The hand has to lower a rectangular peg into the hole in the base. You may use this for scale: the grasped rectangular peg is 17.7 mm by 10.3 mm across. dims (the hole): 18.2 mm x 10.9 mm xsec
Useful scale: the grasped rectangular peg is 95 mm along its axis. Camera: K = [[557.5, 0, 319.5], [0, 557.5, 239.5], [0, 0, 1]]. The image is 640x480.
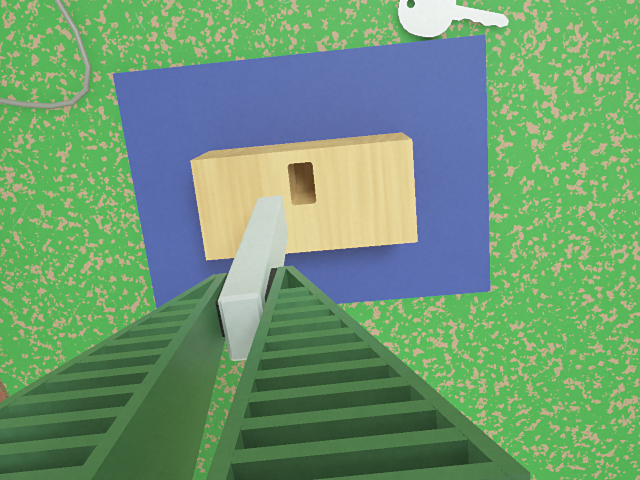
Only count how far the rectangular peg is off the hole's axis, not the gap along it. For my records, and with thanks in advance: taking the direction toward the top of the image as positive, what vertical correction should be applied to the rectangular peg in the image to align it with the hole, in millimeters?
+10 mm
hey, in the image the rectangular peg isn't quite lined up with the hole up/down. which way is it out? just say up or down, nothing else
down
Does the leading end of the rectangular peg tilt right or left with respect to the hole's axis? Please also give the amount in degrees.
2° left
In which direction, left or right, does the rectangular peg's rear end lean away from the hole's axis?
Right
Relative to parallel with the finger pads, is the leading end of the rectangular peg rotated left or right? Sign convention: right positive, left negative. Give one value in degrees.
0
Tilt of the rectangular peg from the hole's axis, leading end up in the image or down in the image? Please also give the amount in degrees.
4° up
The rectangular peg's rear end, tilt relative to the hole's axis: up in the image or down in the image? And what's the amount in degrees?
4° down
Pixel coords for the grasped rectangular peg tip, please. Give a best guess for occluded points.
[272, 217]
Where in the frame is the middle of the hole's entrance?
[302, 183]
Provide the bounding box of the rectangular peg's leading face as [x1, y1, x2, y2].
[259, 197, 285, 236]
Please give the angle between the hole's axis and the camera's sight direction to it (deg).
10
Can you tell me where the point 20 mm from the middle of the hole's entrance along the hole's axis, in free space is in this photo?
[299, 192]
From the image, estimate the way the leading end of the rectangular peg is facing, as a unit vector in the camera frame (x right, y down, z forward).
[-0.01, -0.32, 0.95]
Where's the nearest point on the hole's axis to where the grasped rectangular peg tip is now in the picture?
[299, 191]
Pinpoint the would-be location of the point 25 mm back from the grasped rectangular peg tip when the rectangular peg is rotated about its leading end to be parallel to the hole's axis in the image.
[265, 232]
